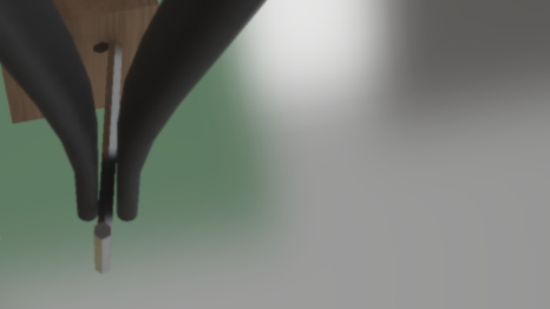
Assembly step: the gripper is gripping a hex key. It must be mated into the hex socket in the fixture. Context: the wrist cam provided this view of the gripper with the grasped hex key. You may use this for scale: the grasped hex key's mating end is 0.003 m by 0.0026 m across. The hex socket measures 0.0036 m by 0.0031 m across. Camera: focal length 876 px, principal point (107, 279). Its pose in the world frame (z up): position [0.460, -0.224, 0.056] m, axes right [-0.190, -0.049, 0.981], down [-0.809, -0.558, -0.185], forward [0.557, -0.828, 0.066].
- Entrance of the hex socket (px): (101, 47)
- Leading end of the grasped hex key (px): (115, 44)
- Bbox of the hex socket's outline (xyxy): [93, 41, 109, 53]
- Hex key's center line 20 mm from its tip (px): (109, 140)
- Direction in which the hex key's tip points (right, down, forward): [0.05, -0.95, 0.31]
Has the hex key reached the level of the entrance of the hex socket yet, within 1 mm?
Yes
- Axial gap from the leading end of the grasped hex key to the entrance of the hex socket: 0.4 mm
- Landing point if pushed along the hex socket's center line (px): (115, 43)
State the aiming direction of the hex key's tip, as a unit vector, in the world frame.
[0.93, 0.27, 0.25]
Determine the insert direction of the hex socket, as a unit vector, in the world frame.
[0.97, 0.23, 0.00]
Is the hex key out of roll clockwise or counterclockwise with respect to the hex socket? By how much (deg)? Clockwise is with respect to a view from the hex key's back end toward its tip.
Can't tell exactly from this view: somewhere between 15° clockwise and 14° counterclockwise. I'd look again from closer, or from another side.
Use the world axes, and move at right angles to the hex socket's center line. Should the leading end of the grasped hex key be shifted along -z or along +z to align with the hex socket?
-z
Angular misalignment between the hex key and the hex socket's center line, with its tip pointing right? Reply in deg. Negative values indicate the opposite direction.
15
